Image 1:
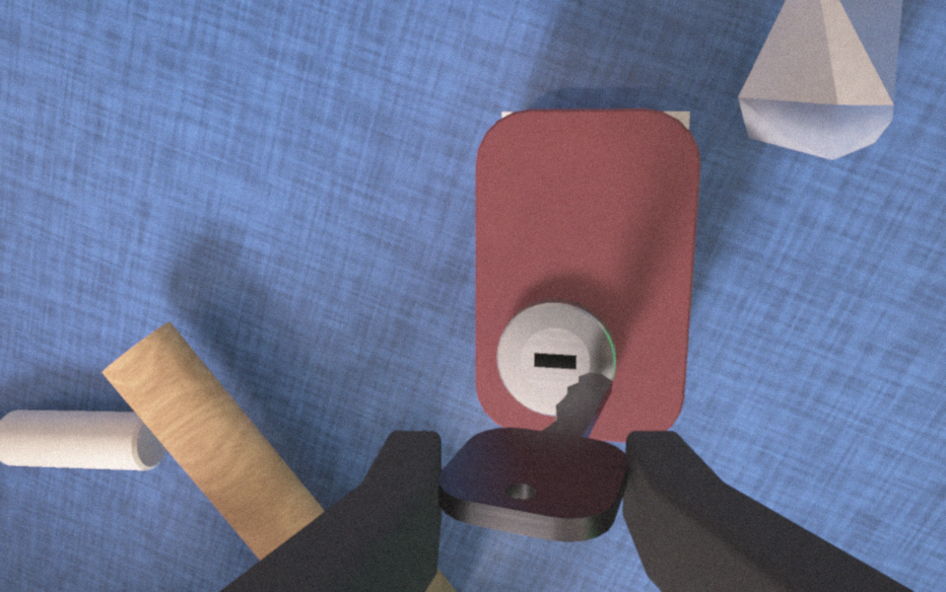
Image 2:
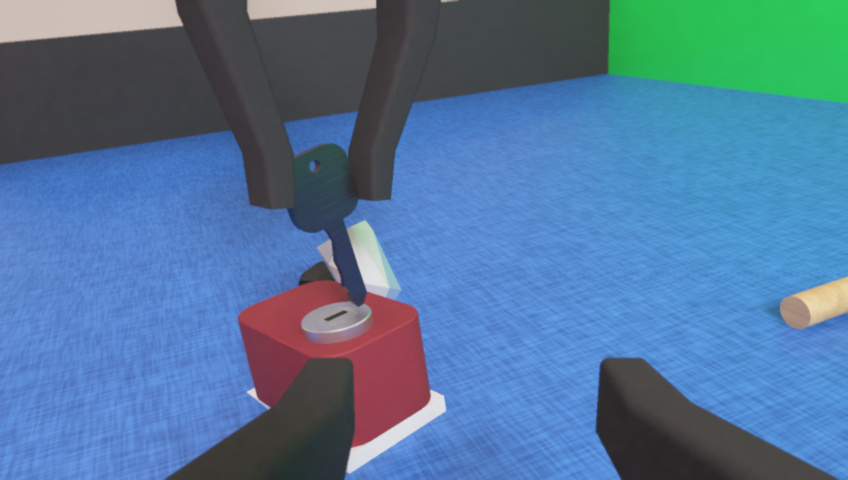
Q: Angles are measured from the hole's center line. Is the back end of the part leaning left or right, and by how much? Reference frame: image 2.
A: Left, 7°
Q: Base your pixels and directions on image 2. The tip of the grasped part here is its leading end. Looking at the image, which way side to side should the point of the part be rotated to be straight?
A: Left
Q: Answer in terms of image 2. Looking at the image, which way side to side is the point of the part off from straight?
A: Right
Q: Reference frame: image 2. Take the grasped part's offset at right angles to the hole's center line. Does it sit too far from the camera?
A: Yes.
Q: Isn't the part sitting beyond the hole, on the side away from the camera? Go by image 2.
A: Yes
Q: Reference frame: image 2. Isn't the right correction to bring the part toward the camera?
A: Yes
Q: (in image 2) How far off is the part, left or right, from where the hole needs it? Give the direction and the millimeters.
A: 8.2 mm right
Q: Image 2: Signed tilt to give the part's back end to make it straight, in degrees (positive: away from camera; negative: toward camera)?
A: +5°
